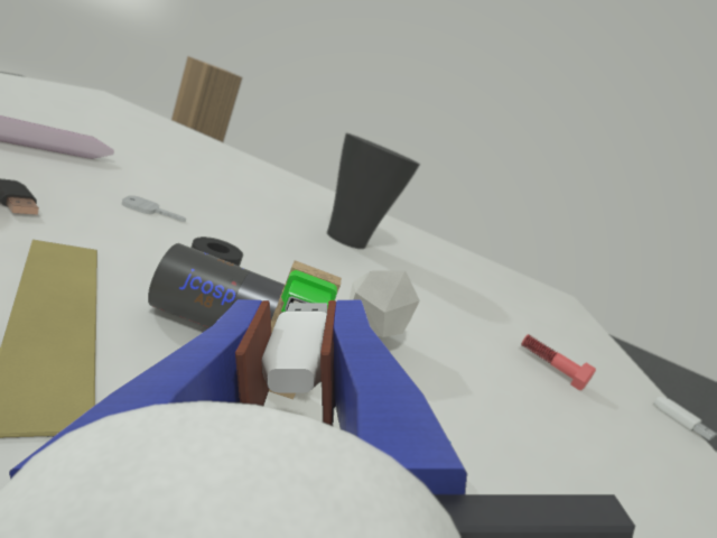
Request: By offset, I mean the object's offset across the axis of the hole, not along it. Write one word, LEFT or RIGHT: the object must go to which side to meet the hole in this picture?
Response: LEFT
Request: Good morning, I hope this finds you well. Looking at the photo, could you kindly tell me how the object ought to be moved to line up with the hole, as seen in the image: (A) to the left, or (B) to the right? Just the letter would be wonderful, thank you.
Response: A
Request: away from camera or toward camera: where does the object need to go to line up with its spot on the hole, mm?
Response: away from camera, 7.1 mm
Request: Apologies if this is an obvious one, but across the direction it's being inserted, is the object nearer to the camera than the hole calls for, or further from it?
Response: nearer
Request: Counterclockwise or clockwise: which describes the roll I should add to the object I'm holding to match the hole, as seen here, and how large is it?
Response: Clockwise, 22°.
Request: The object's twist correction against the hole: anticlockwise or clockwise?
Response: The twist correction is clockwise.
